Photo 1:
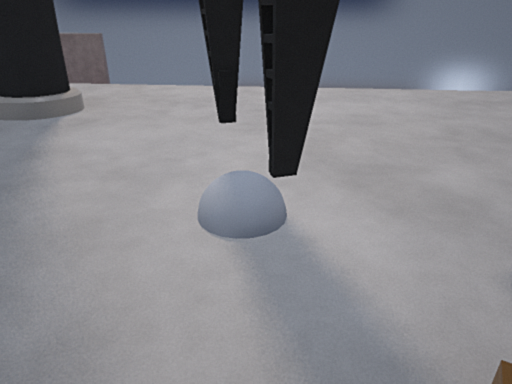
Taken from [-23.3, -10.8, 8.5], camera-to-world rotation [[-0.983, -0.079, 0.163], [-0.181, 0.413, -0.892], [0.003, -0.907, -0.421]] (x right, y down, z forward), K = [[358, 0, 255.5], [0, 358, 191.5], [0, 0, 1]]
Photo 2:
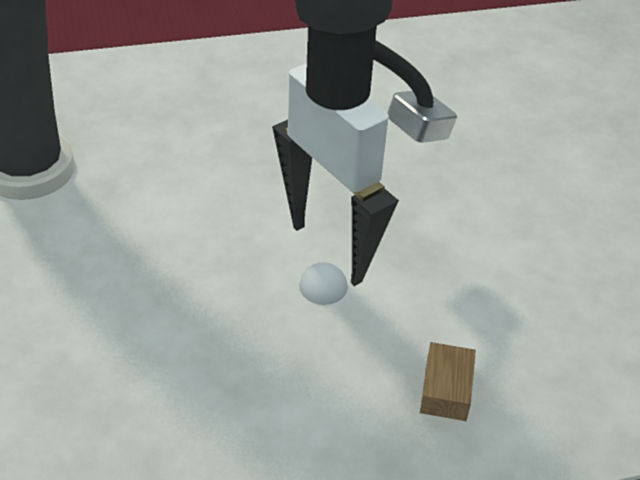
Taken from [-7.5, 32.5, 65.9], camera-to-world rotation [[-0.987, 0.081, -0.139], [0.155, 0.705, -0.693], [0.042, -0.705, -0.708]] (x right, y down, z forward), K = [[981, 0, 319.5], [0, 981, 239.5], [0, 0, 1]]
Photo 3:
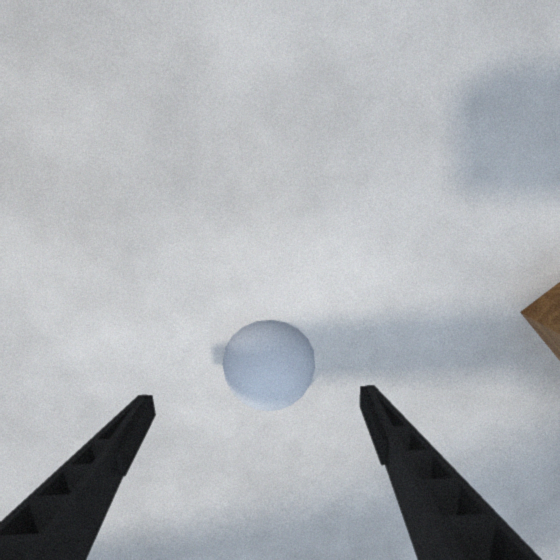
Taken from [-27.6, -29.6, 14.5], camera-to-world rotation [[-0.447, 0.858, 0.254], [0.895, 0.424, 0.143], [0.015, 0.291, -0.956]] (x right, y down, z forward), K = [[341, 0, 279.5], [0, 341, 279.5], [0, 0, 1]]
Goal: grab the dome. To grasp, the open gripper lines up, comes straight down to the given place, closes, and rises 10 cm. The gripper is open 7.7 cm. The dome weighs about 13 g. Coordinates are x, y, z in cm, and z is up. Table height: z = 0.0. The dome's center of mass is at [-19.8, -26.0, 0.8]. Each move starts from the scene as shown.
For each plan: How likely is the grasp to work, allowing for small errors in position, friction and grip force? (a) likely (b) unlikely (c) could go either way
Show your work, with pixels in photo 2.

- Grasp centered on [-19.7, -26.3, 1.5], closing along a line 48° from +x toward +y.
Open fingertips: [298, 299] and [345, 248]
Their height above the table: 1.5 cm
Way in: clear.
The fingers overlap it by 0.7 cm from their tips.
They meet a corner or a slope.
That's too steep for friction to hold.
Answer: b

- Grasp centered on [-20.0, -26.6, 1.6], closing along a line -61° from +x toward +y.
Open fingertips: [300, 245] and [352, 296]
Their height above the table: 1.6 cm
Way in: clear.
The fingers overlap it by 0.6 cm from their tips.
They meet a corner or a slope.
That's too steep for friction to hold.
Answer: b
